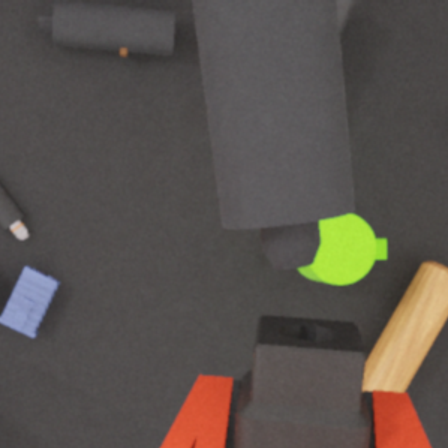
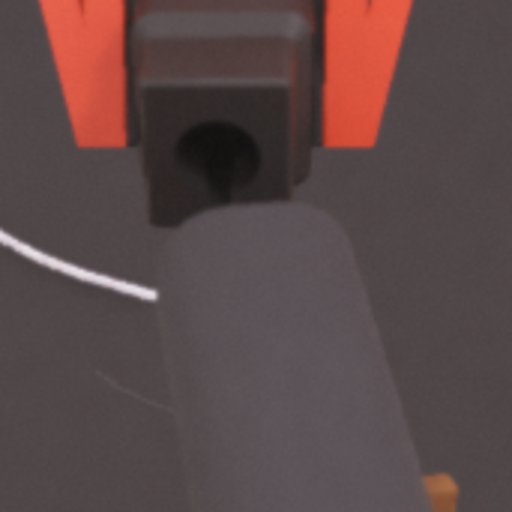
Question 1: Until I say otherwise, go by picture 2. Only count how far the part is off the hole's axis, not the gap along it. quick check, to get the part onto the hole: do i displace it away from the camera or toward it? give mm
toward the camera, 2.5 mm

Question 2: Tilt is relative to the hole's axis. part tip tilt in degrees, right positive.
-11

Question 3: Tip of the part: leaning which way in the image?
Left

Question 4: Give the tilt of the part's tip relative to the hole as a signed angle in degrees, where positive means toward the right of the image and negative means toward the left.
-11°

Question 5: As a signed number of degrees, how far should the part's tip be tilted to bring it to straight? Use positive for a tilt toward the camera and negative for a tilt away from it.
+2°

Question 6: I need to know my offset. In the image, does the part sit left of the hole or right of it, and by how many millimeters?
Right of it, 2.8 mm

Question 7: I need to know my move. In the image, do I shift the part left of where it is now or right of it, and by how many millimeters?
Left of it, 2.8 mm
